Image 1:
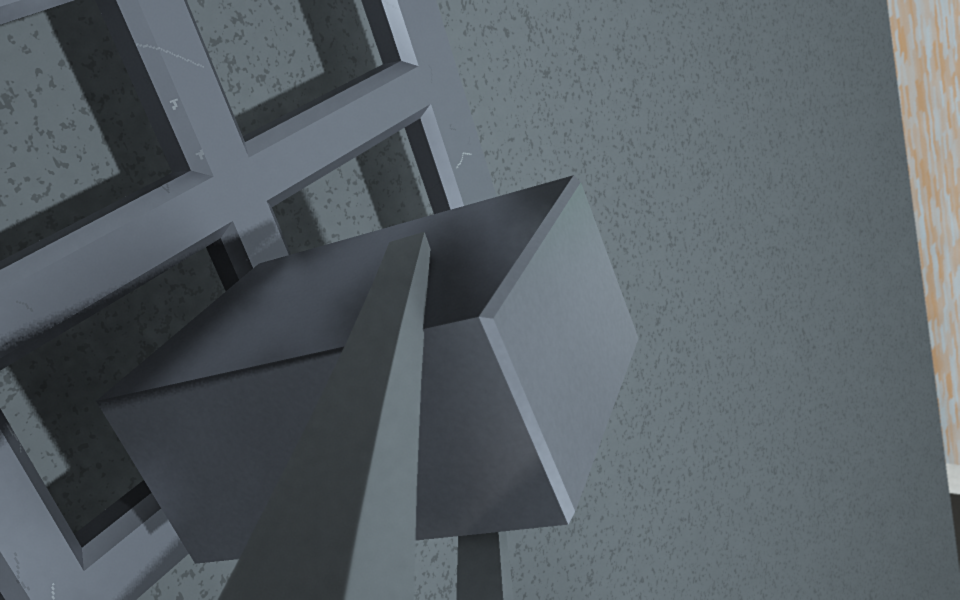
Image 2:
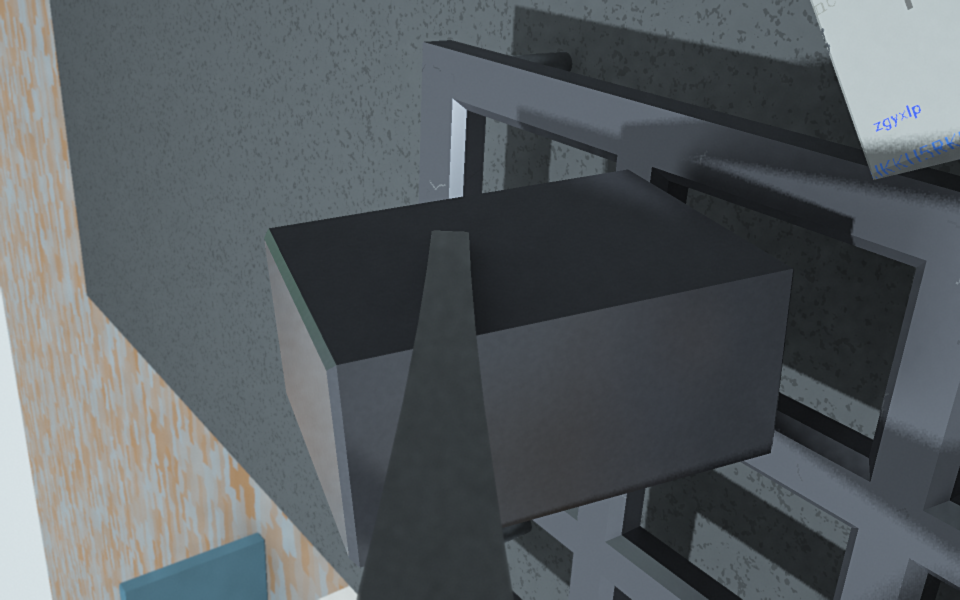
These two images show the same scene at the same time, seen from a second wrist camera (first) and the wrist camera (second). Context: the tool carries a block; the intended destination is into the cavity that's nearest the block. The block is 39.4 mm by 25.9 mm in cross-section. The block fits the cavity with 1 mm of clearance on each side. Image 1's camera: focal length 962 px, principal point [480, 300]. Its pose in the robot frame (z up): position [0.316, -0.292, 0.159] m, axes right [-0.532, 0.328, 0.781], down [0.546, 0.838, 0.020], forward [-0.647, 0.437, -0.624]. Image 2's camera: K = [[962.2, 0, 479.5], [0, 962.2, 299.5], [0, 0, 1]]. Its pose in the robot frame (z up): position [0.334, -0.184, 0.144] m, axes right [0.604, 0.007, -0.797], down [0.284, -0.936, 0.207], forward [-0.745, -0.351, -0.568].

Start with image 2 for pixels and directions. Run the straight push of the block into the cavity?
No. Tilt the block's tail end 5° toward the bottom of the picture and 17° to the near side, pivoting on its leading end. Shift the block 0.43 cm toward the bottom of the picture. Then slide it straight in.
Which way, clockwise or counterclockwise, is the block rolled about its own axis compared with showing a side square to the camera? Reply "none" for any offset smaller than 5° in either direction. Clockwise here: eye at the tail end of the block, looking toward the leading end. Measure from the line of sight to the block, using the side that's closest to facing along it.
clockwise
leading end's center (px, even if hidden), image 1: [224, 401]
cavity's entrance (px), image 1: [163, 384]
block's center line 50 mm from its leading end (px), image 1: [535, 338]
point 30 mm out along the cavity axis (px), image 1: [297, 402]
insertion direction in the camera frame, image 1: [-0.78, -0.02, 0.62]
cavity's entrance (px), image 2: [753, 313]
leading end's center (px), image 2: [699, 298]
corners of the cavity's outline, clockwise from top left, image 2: [659, 182], [907, 270], [860, 462], [638, 344]
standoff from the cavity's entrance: 0.97 cm
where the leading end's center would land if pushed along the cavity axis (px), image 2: [744, 284]
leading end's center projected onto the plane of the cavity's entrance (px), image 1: [185, 396]
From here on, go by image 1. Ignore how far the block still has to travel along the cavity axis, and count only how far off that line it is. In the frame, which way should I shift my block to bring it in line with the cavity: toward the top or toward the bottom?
top
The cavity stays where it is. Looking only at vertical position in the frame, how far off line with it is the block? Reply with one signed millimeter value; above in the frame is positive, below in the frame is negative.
-1.2 mm
